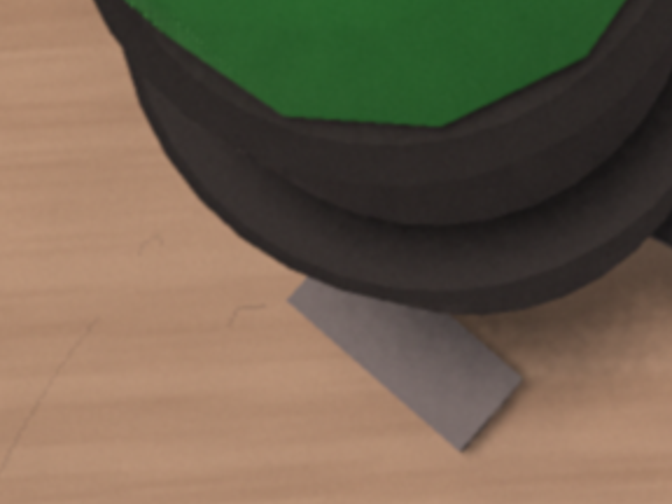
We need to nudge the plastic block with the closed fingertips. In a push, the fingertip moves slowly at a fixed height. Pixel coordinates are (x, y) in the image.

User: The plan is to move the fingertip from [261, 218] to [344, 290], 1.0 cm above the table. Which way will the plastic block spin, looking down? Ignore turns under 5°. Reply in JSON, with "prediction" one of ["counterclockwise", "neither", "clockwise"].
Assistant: {"prediction": "neither"}
